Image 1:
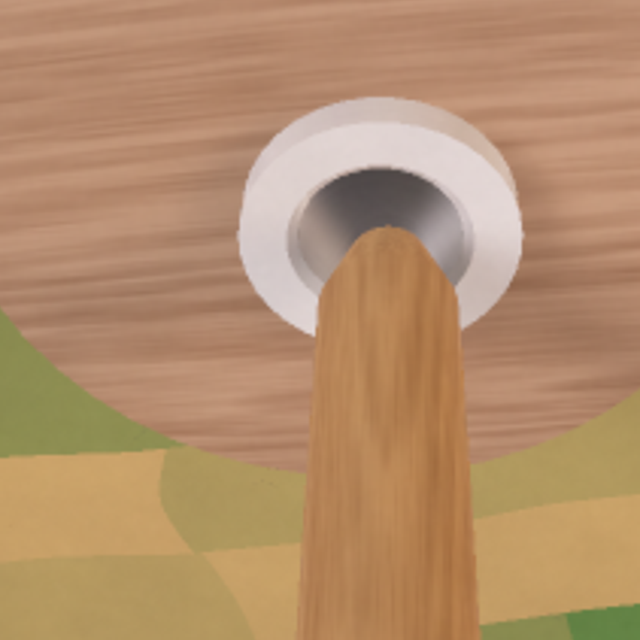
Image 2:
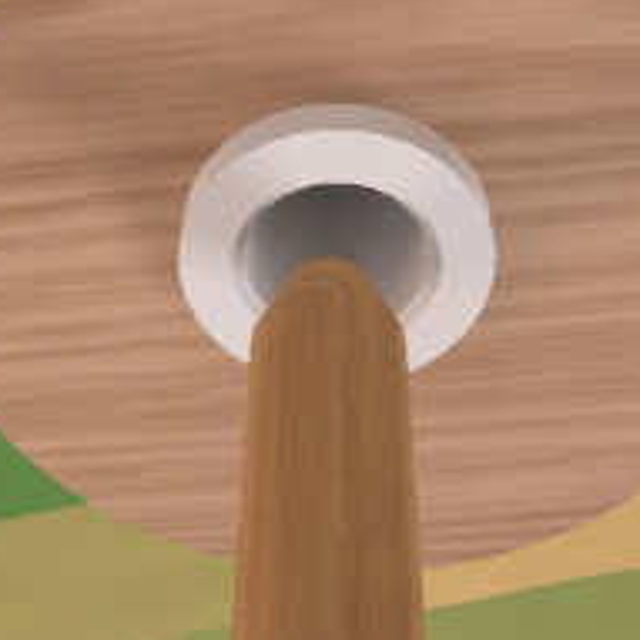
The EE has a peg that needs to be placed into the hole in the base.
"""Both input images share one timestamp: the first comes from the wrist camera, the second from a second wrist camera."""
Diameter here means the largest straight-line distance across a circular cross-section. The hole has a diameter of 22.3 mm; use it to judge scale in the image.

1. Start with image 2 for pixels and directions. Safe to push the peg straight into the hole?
Yes. It's lined up and straight, so guide it straight in.
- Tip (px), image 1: (388, 257)
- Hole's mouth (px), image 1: (380, 244)
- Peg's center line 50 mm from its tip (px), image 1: (388, 566)
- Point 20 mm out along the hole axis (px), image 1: (379, 344)
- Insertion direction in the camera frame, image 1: [0.00, -0.63, 0.77]
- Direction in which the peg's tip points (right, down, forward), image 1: [0.00, -0.63, 0.77]
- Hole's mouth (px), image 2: (337, 266)
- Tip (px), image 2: (328, 291)
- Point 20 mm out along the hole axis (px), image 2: (337, 377)
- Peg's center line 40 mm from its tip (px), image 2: (328, 549)
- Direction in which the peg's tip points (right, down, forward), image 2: [0.00, -0.63, 0.77]
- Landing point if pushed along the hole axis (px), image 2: (328, 271)
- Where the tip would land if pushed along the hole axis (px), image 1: (388, 239)
